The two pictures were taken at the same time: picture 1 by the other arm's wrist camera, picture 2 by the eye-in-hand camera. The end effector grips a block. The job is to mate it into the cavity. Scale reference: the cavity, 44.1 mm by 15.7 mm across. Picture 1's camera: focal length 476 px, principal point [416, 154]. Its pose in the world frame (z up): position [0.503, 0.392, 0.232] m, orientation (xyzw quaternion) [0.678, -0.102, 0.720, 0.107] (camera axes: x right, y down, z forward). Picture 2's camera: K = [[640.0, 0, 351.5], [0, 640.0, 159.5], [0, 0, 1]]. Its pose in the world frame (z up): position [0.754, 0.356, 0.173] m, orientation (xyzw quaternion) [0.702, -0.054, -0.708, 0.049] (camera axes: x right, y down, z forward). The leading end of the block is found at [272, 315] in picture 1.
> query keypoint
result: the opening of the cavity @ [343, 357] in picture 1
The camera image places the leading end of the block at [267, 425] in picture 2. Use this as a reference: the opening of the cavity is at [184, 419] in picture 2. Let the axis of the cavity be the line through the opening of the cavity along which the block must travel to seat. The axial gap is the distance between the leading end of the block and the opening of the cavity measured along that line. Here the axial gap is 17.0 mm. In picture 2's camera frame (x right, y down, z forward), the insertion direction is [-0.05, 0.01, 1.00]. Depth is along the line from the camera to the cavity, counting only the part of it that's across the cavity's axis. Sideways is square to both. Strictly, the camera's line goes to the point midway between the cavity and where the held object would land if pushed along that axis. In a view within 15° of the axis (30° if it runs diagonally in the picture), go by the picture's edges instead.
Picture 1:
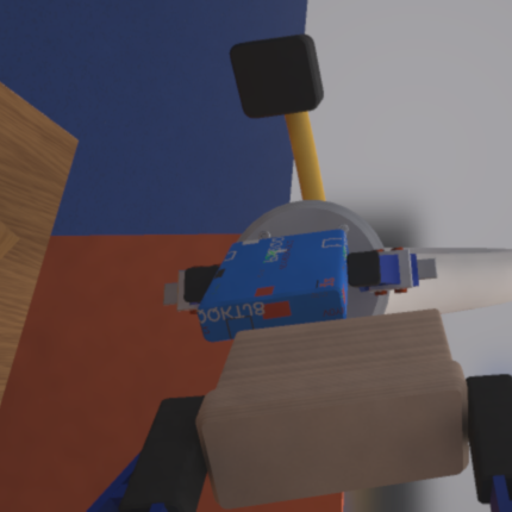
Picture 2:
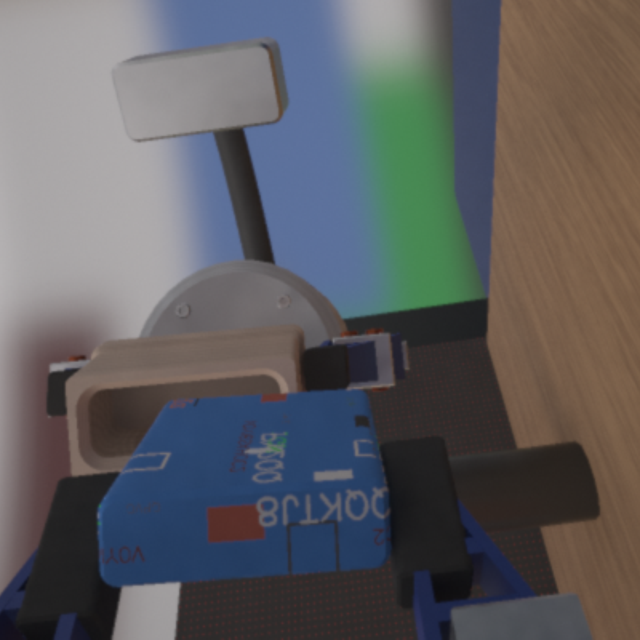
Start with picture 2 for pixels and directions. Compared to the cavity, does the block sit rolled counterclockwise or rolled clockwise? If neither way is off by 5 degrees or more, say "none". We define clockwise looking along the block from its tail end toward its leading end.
none

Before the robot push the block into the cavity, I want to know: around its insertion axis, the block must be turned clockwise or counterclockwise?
Counterclockwise

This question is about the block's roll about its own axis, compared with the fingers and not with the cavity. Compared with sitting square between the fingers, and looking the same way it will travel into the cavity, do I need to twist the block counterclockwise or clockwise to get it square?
counterclockwise

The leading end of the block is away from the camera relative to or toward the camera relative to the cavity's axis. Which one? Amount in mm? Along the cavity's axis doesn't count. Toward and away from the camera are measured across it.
12.0 mm toward

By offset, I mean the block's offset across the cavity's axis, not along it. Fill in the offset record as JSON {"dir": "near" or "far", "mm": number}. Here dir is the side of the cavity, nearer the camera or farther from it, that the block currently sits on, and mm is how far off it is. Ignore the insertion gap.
{"dir": "near", "mm": 12.0}

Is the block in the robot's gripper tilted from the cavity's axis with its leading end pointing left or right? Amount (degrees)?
0.0 degrees

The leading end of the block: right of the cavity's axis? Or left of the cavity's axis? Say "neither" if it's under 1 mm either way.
right

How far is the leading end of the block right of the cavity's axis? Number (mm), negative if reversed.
17.2

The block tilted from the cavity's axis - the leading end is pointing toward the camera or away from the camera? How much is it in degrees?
0.0 degrees

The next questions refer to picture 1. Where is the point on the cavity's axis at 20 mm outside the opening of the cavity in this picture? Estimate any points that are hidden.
[345, 311]

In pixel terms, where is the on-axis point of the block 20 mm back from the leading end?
[283, 278]

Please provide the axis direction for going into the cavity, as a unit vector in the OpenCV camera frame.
[0.11, 0.29, -0.95]

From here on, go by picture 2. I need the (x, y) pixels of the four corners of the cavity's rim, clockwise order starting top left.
[83, 393], [278, 375], [283, 444], [88, 463]

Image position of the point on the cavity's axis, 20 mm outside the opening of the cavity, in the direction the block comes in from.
[162, 458]

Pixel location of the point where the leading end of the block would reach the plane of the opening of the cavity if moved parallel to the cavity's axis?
[274, 395]

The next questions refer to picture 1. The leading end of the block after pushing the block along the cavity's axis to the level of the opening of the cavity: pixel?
[261, 356]
